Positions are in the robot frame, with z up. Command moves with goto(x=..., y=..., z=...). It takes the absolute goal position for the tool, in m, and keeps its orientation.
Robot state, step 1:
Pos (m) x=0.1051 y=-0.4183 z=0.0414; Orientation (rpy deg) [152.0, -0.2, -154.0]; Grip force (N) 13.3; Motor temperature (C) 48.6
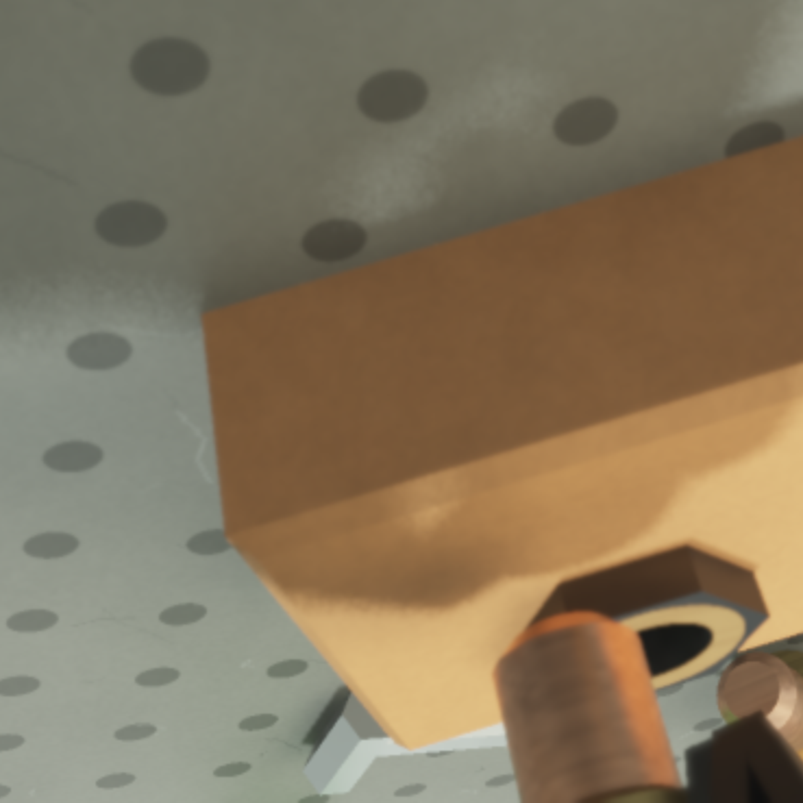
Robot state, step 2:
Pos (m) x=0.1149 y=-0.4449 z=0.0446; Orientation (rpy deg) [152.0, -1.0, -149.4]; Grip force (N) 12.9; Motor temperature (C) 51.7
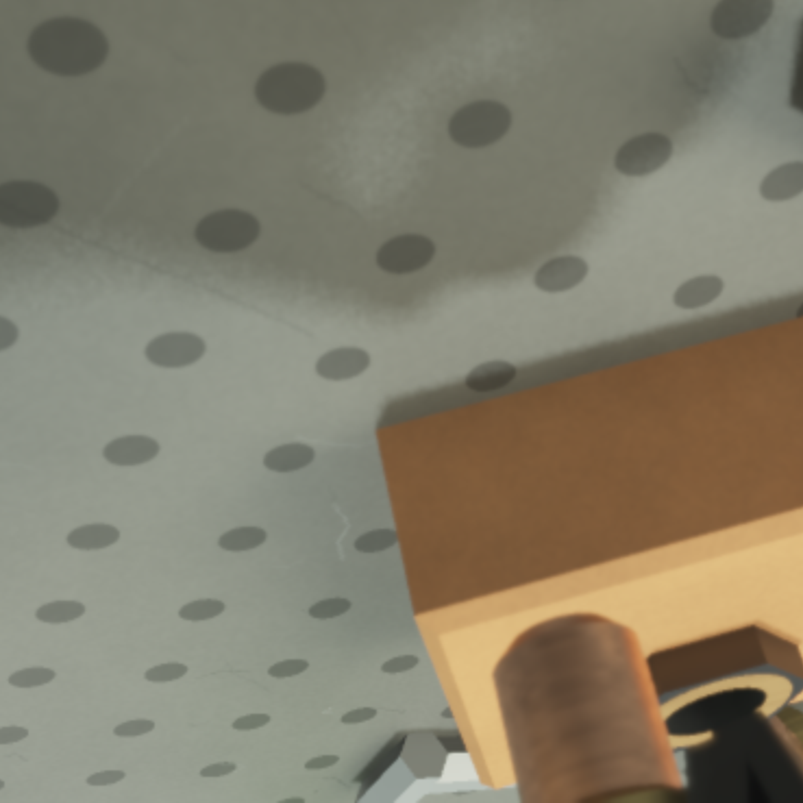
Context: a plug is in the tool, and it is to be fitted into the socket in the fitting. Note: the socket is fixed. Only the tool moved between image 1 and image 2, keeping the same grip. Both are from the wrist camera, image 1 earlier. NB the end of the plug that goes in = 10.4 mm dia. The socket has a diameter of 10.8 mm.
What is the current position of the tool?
x=0.1149 y=-0.4449 z=0.0446
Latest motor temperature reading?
51.7 C
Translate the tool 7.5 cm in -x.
goto(x=0.0399, y=-0.4449, z=0.0446)
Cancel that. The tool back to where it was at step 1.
goto(x=0.1051, y=-0.4183, z=0.0414)
